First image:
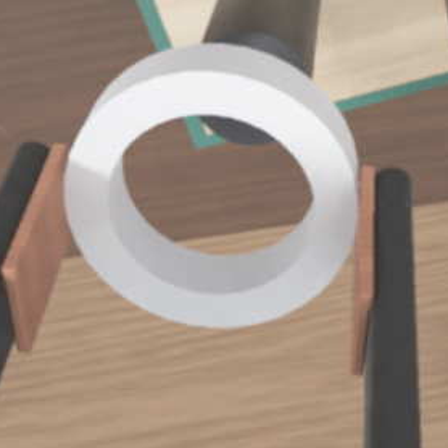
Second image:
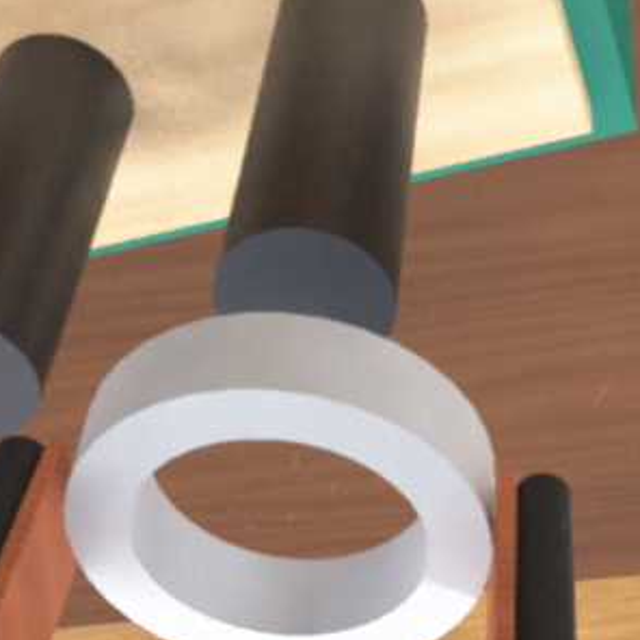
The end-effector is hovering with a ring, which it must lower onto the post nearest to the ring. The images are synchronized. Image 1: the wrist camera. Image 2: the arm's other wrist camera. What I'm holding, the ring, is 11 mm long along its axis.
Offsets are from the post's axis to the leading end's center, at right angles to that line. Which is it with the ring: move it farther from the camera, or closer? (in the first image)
Move it closer to the camera, 1.9 mm.
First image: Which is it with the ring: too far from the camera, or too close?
Too far from the camera, 1.9 mm.
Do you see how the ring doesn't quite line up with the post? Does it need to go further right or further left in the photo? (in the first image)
It needs to go further right.
